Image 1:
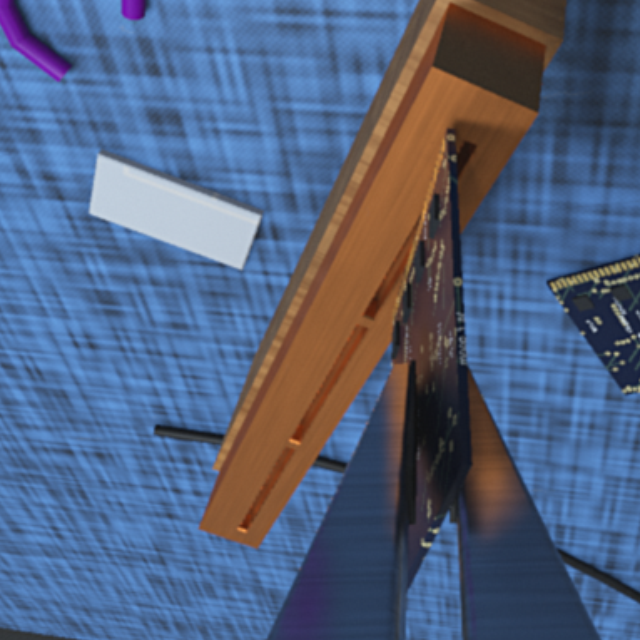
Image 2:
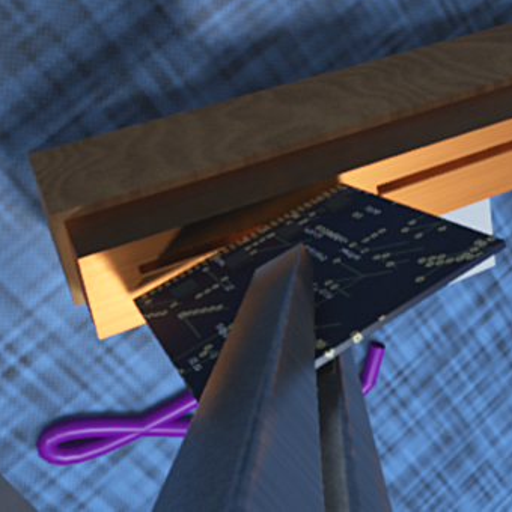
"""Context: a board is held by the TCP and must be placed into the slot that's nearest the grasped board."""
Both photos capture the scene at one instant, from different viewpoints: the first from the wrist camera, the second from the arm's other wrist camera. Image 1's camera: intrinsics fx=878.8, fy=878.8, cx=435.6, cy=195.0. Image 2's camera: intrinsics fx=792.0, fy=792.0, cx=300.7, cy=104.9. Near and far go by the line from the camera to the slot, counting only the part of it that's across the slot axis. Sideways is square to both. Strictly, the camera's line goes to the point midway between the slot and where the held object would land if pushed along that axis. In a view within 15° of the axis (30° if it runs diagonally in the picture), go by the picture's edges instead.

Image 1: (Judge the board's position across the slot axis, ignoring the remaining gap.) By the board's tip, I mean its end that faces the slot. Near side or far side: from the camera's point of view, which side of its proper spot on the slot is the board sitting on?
Near side
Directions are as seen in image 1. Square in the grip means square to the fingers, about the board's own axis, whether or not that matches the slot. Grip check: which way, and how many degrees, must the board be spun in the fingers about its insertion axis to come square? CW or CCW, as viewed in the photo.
CCW 13°
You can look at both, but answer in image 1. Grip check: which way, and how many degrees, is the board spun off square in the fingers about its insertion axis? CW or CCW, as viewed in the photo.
CW 13°
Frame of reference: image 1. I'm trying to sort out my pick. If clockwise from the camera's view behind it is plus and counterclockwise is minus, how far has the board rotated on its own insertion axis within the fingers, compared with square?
13°
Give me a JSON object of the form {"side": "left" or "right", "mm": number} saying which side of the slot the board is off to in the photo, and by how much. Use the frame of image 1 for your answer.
{"side": "right", "mm": 0.7}
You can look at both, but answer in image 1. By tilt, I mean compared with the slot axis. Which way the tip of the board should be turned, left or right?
It should be turned to the right.
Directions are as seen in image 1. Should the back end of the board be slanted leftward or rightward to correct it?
It should be slanted leftward.
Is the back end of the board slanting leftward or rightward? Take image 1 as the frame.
It slants rightward.
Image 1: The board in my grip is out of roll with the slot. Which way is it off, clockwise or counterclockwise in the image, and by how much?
Counterclockwise, by 10°.
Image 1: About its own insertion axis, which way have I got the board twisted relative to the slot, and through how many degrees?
Counterclockwise, through 10 degrees.
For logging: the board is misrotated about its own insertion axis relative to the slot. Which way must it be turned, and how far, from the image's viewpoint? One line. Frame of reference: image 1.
clockwise 10 degrees
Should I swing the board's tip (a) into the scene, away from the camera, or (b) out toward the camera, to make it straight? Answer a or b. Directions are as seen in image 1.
a
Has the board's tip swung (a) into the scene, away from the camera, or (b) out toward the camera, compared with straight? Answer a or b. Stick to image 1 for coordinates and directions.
b
